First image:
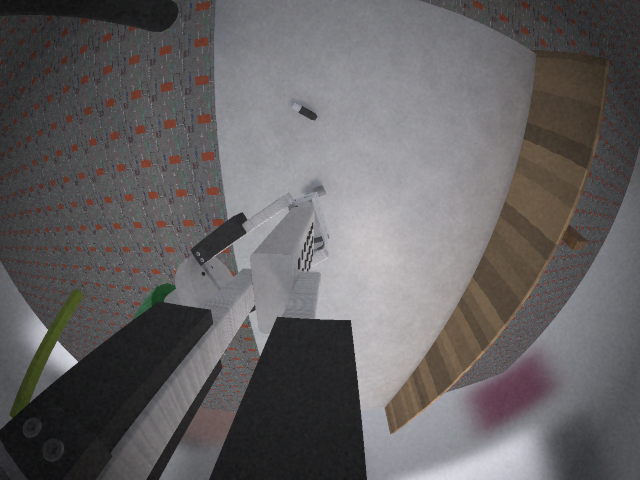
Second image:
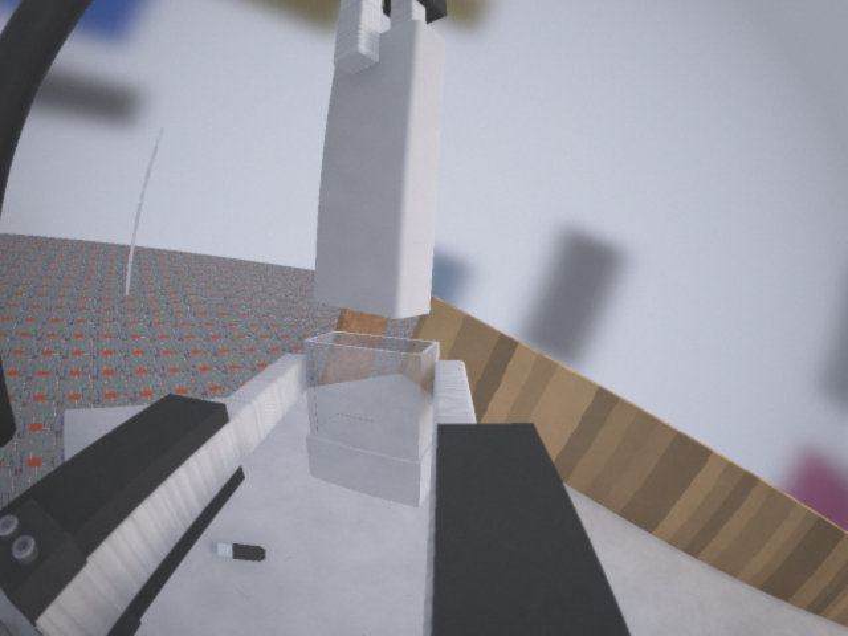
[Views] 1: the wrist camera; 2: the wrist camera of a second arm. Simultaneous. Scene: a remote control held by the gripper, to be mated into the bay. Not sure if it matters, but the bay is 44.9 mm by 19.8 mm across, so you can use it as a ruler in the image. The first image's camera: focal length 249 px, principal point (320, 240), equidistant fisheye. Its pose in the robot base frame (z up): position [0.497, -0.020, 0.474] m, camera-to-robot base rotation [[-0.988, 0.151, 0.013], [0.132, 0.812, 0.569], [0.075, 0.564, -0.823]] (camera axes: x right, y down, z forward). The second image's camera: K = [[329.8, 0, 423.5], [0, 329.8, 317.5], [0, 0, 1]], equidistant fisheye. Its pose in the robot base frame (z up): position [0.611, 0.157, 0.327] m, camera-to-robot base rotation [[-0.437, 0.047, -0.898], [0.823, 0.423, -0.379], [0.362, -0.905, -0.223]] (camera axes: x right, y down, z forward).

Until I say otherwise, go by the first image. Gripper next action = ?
Swing the remote control's tail end 2.7° toward the top of the picture, pivoting on its tip. Turn it 18.0° anticlockwise, as seen from its tail end. Shift the remote control 3 mm to the right and 1 mm toward the top of the picture. Then guide it straight in.
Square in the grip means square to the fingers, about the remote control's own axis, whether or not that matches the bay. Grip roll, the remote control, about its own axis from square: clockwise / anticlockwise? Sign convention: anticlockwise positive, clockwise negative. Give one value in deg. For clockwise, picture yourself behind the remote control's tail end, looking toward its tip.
0.0
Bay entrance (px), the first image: (307, 228)
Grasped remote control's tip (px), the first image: (303, 232)
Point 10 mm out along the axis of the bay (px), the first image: (306, 230)
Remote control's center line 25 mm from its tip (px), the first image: (298, 242)
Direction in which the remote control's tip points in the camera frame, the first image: [0.07, -0.31, 0.95]
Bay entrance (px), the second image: (371, 341)
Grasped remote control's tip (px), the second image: (368, 306)
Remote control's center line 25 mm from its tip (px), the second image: (370, 238)
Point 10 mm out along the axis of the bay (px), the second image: (371, 315)
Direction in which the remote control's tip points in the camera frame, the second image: [-0.06, 0.98, 0.19]
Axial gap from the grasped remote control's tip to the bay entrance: 14 mm
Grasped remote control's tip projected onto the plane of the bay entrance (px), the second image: (367, 343)
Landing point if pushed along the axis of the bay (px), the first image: (304, 229)
